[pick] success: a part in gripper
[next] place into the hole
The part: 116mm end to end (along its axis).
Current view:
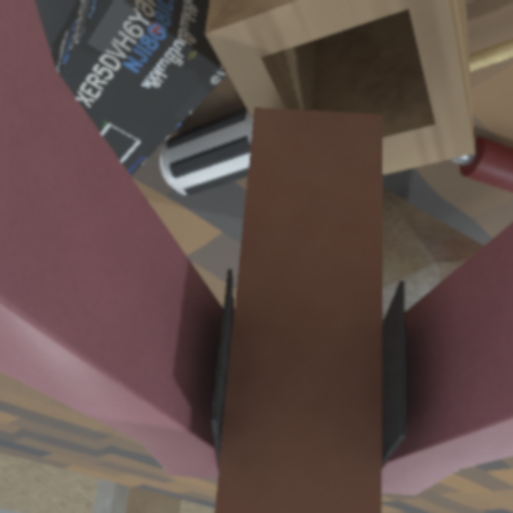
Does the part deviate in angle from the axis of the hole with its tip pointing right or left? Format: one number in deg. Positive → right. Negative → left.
0
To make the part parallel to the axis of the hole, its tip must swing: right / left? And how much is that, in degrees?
0°
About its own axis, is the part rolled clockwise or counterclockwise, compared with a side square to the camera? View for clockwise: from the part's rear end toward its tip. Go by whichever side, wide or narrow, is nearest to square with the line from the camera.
clockwise
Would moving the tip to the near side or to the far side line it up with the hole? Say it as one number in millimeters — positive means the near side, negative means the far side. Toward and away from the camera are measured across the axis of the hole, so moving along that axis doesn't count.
9.2
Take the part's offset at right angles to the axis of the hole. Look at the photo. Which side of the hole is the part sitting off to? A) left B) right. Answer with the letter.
A
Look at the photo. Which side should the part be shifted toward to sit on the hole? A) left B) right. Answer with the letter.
B
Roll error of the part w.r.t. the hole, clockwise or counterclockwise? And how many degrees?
25° clockwise
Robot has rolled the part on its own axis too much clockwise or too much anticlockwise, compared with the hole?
clockwise
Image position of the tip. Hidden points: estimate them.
(312, 154)
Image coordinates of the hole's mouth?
(352, 92)
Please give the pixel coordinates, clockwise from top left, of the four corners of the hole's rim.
(260, 57), (408, 8), (435, 124), (309, 156)
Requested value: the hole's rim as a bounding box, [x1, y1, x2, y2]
[260, 8, 435, 156]
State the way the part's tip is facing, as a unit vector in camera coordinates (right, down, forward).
[0.08, -0.93, 0.36]
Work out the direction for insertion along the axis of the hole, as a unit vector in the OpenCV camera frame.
[0.08, -0.93, 0.36]
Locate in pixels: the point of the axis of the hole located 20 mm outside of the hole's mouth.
(349, 179)
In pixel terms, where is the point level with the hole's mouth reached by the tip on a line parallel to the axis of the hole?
(313, 129)
